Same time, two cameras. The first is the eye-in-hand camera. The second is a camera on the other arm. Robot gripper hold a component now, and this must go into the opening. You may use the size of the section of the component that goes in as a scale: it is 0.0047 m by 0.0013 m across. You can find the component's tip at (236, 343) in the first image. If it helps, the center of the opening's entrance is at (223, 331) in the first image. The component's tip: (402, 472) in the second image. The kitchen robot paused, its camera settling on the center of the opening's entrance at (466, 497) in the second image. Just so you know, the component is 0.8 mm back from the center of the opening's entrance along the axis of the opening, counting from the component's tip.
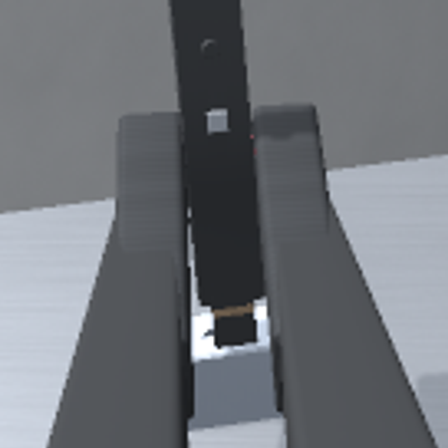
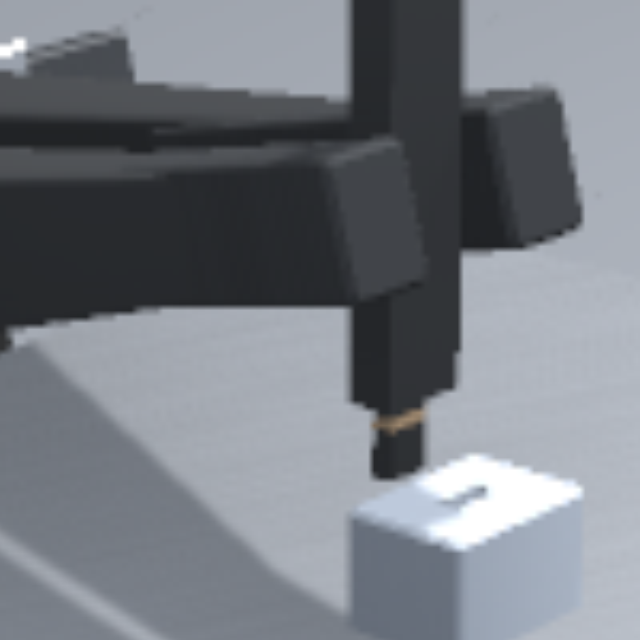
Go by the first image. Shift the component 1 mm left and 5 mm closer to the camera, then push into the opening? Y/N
No. That move goes the wrong way. Move the component 1 mm left and 5 mm farther from the camera. Then push it straight in.
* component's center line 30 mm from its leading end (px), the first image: (211, 79)
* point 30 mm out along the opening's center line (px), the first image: (199, 74)
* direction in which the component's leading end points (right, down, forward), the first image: [0.09, 0.97, 0.21]
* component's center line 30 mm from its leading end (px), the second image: (406, 43)
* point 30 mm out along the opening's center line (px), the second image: (468, 63)
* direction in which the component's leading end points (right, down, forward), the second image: [0.03, 0.93, 0.36]
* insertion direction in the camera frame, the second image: [0.05, 0.93, 0.35]
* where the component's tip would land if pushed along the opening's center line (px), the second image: (402, 483)
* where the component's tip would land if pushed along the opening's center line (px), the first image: (236, 350)
